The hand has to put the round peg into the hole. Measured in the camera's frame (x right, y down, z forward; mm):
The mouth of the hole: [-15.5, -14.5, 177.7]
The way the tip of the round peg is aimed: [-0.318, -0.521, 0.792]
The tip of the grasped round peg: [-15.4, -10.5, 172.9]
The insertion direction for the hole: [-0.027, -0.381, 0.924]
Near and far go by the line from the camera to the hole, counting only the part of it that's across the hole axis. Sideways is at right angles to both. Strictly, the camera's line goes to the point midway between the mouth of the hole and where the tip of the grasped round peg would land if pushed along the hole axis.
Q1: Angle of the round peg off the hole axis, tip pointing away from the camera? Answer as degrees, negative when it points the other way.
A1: -7.2

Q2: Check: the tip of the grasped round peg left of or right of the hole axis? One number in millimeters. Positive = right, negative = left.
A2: 0

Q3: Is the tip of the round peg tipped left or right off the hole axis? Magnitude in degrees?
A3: Left, 18.8°

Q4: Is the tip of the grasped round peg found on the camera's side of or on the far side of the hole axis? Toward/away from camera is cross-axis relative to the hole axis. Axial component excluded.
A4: Far side
